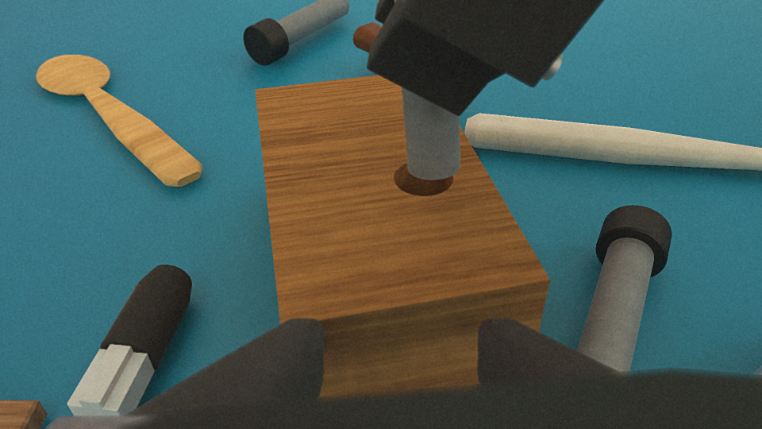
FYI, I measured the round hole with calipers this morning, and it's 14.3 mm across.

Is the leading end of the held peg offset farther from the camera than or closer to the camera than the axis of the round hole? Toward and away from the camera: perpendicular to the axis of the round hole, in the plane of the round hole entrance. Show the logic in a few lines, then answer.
Tip at (434, 166), round hole at (423, 177)
Gap along the axis ≈ 7.9 mm
Pushed straight in, it lands at (432, 194)
Its miss has a component of 16.2 px closer to the camera
Scale that way ≈ 2.57 px/mm
Offset = 16.2 / 2.57 = 6.3 mm
=> Closer
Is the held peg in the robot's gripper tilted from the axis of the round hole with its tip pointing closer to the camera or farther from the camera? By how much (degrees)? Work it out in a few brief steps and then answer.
If it were straight, the held peg would be seen about 55° from end-on
It's seen about 60° from end-on
Its tail end leans 60 - 55 = 5° farther from the camera, so its tip points closer to the camera
=> Closer, 5°
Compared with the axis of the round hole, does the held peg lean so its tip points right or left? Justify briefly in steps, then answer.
Tip at (434, 166)
10 mm back along its center line: (431, 125)
If it were straight, that would be at (435, 128)
The difference has a component of 3.8 px left
At about 4.69 px/mm, that's 3.8 / 4.69 = 0.8 mm
Its tail end leans asin(0.8 / 10) = 5° that way, so its tip points right
=> Right
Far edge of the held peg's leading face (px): (434, 153)
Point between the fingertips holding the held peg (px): (415, 55)
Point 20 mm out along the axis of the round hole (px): (425, 104)
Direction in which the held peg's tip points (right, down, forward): [0.09, 0.83, 0.55]
